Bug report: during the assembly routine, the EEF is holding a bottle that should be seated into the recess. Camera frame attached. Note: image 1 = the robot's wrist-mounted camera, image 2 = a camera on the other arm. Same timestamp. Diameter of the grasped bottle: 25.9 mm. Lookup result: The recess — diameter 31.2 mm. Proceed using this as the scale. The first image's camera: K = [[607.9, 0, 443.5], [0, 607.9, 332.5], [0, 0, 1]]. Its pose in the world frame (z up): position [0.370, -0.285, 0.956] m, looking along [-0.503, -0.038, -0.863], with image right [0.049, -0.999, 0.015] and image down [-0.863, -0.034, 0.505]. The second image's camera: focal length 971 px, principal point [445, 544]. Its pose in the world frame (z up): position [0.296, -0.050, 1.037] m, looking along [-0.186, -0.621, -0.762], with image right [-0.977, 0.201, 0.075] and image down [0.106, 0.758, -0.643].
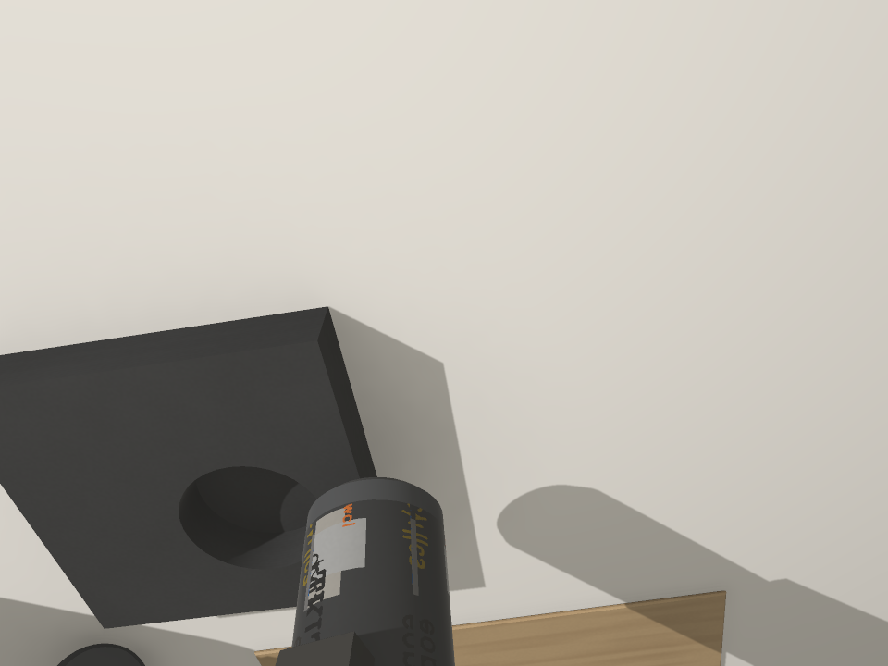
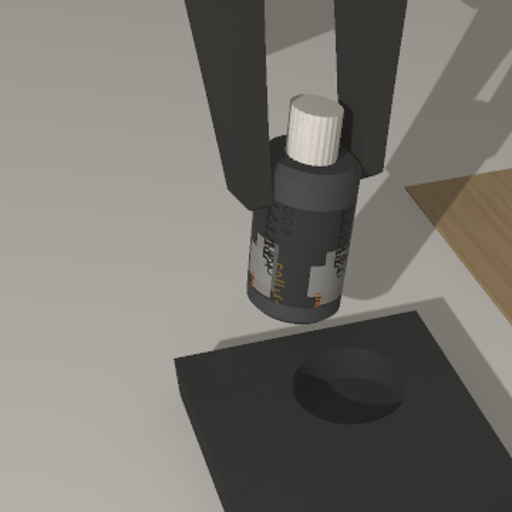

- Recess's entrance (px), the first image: [253, 520]
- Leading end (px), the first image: [376, 511]
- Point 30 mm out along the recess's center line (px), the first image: [208, 655]
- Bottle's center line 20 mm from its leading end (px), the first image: [374, 613]
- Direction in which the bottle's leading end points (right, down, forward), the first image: [-0.07, -0.63, 0.77]
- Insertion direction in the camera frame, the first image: [-0.02, -0.50, 0.86]
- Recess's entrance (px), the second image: [349, 384]
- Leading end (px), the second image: [293, 302]
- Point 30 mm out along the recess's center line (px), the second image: [349, 291]
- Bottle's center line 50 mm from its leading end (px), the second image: [315, 123]
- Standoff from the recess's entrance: 8.1 mm
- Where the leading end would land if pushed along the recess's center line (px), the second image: [294, 325]
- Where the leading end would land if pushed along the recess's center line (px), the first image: [379, 482]

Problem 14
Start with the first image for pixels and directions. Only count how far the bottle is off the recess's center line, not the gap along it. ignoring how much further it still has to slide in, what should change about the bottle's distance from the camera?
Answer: make it farther

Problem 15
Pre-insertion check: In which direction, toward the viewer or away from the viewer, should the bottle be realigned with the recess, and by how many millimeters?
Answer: Away from the viewer, 17.6 mm

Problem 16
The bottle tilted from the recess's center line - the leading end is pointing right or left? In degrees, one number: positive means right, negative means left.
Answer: -5

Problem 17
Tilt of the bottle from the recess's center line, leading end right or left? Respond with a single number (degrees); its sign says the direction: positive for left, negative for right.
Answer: 5

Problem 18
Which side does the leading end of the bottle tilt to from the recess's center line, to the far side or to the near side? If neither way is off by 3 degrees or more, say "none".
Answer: Near side

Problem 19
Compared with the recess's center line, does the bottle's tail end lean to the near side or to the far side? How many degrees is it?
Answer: Far side, 8 degrees

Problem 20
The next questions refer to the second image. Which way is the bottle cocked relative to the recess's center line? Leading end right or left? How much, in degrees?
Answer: Left, 9 degrees
